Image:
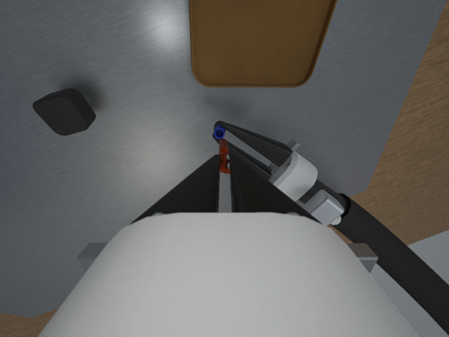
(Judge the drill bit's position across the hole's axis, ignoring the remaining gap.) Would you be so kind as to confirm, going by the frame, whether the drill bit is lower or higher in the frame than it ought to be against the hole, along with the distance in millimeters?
Lower, 4.8 mm
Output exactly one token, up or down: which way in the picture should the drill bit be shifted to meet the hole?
up
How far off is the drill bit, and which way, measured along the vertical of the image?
4.8 mm toward the bottom
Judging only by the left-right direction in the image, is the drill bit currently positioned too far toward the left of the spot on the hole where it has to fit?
No
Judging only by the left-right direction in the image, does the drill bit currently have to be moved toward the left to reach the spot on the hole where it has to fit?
Yes
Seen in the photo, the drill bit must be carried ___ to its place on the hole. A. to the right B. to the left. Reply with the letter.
B
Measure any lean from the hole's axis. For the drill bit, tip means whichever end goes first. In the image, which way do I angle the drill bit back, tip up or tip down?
Tip up
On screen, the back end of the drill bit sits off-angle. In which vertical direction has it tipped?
Up
